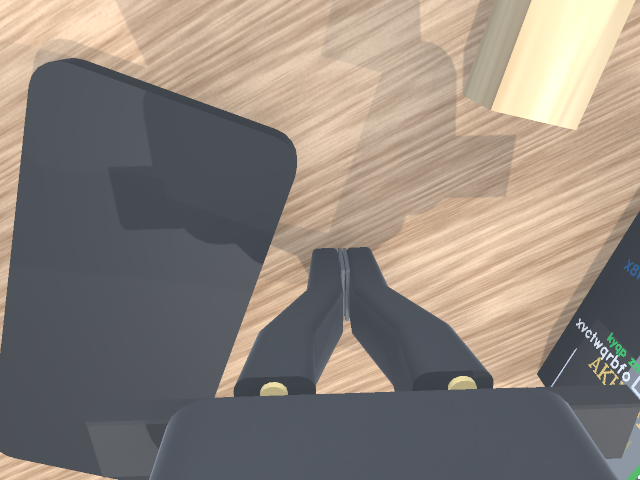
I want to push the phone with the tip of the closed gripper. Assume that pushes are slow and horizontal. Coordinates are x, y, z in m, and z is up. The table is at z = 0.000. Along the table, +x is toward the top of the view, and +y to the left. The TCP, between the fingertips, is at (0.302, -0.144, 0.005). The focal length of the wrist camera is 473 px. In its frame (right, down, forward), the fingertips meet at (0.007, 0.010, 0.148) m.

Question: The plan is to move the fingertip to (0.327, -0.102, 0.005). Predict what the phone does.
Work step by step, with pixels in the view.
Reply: The push goes from (341, 272) to (198, 198).
In the view, it goes mostly left.
The center of mass is at (128, 315).
The push's line passes above the center of mass.
Pushing left, above the center of mass, turns it counterclockwise.
Answer: It slides, and turns counterclockwise by about 20° (seen from above).
